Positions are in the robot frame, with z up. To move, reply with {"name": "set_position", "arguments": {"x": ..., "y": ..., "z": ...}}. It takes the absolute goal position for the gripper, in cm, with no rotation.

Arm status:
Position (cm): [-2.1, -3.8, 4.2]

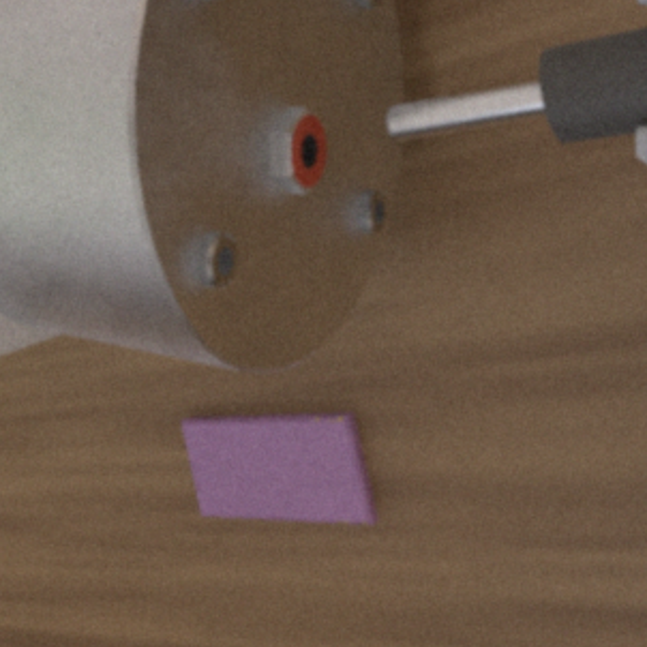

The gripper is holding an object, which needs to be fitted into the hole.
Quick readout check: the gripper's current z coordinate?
4.2
